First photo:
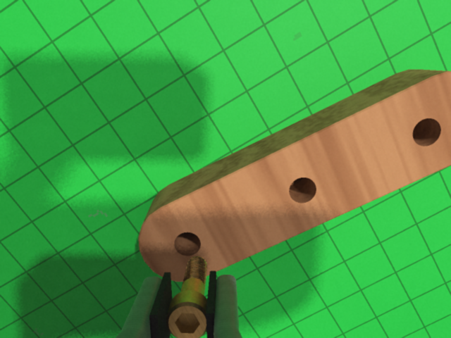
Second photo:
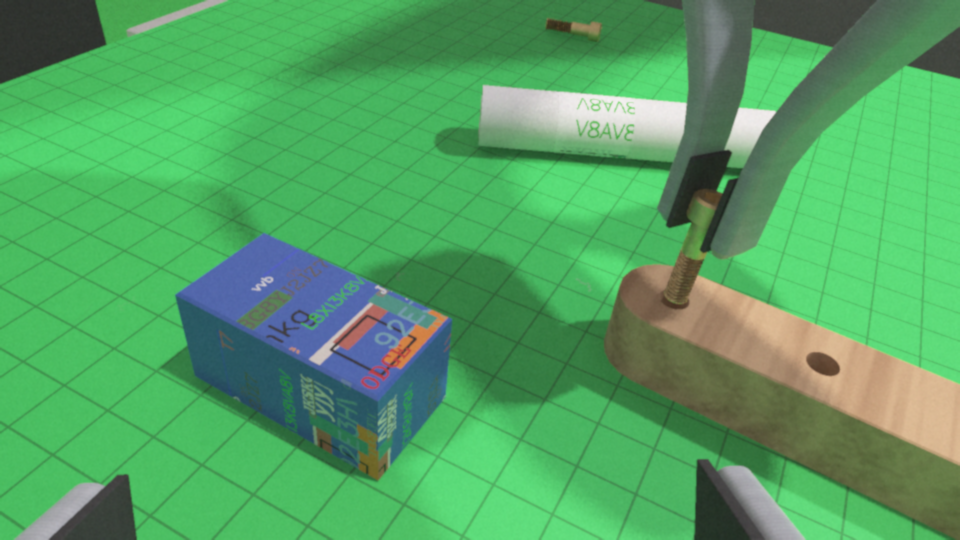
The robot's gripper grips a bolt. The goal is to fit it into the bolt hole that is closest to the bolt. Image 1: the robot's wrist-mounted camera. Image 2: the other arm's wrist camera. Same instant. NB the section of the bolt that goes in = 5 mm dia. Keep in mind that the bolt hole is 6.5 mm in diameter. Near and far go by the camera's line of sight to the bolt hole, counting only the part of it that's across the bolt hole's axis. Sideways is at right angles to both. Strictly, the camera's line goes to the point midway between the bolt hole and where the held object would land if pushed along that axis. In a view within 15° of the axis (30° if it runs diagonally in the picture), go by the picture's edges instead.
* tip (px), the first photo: (197, 265)
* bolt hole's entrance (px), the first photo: (187, 244)
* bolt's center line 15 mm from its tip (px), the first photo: (191, 298)
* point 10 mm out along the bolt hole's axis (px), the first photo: (184, 265)
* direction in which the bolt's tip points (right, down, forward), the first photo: [0.00, -0.18, 0.98]
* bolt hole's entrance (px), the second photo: (674, 299)
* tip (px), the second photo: (675, 296)
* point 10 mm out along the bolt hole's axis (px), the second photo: (686, 262)
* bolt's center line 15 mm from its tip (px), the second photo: (700, 235)
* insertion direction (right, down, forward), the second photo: [-0.09, 0.77, 0.63]
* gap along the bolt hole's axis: 4.0 mm
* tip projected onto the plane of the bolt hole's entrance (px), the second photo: (670, 311)
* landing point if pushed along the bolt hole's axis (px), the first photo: (197, 256)

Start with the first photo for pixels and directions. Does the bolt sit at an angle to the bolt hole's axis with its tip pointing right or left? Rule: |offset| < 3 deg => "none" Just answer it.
none

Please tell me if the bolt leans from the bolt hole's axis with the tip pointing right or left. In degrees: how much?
2 deg right

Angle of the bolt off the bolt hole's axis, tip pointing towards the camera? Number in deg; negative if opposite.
-6

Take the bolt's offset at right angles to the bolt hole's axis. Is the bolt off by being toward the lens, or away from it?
Away from the lens, 3.2 mm.

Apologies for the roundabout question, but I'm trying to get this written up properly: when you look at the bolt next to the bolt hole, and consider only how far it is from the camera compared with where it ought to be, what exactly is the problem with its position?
It's too far from the camera

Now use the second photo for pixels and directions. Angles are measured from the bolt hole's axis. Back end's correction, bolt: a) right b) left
b

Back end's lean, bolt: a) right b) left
a

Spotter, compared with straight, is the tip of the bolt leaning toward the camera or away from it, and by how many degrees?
Toward the camera, 6°

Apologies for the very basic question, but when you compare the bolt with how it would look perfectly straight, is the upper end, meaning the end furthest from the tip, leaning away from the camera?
Yes
